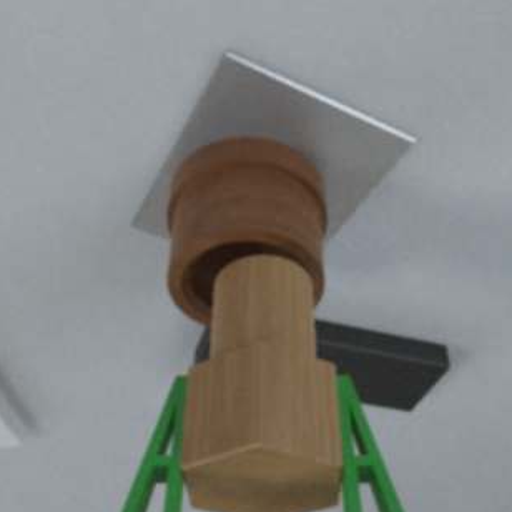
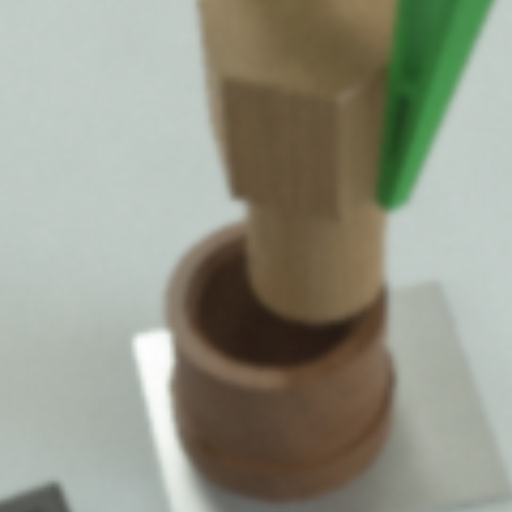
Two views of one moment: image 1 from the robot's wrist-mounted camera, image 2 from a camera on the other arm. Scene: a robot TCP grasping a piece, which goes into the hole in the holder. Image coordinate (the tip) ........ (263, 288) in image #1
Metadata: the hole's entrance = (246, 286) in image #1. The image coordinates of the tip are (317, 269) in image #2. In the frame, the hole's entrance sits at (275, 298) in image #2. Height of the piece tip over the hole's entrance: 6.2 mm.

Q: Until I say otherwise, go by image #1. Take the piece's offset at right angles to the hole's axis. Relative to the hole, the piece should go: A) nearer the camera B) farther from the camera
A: B
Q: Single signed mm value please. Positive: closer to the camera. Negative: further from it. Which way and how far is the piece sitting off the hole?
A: 6.3
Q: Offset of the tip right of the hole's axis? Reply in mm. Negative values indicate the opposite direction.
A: 4.3
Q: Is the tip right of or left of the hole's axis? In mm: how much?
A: 4.3 mm right
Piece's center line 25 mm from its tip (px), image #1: (263, 375)
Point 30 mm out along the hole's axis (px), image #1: (244, 387)
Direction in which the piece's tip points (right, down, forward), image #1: [0.00, -0.75, 0.66]
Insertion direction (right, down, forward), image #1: [0.00, -0.75, 0.66]
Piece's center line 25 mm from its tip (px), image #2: (315, 158)
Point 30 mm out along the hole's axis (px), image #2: (268, 168)
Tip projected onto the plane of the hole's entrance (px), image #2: (318, 293)
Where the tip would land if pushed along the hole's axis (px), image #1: (263, 269)
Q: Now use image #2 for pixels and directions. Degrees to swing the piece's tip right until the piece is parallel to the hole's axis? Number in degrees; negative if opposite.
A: 0
